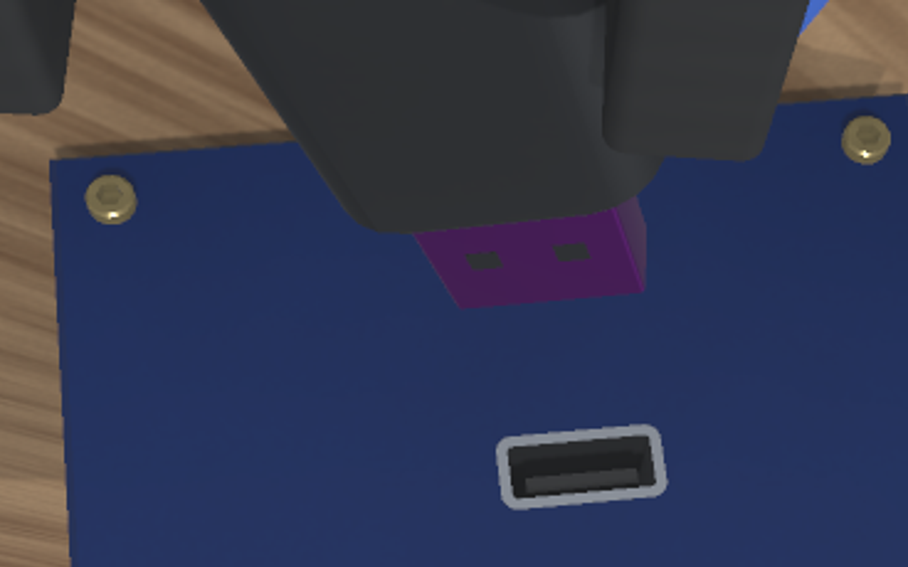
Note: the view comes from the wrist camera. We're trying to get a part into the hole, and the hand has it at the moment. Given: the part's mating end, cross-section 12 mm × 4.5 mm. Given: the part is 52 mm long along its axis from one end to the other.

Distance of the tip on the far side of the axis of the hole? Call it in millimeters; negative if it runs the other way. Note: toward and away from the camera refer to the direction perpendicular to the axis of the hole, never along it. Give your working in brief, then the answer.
Tip at (551, 269), hole at (581, 466)
Gap along the axis ≈ 32.3 mm
Pushed straight in, it lands at (529, 481)
Its miss has a component of 22.7 px closer to the camera
Scale that way ≈ 10.97 px/mm
Offset = 22.7 / 10.97 = 2.1 mm
=> -2.1
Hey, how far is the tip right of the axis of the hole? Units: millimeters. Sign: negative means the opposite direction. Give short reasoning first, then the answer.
Tip at (551, 269), hole at (581, 466)
Gap along the axis ≈ 32.3 mm
Pushed straight in, it lands at (529, 481)
Its miss has a component of 49.8 px left
Scale that way ≈ 11.81 px/mm
Offset = 49.8 / 11.81 = 4.2 mm
=> -4.2
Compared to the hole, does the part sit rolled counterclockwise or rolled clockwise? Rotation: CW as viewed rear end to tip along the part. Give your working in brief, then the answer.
Across its tip, its midline runs from (459, 278) to (646, 260)
Matched to the hole, that would run from (460, 292) to (645, 245)
So it's rolled about 9° clockwise
=> clockwise
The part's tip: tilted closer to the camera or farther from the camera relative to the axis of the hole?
farther
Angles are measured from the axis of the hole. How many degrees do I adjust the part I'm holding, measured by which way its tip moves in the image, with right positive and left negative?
-16°
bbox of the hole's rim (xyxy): [506, 434, 656, 499]
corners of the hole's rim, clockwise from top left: (506, 447), (649, 434), (656, 486), (513, 499)
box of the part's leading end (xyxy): [458, 226, 647, 311]
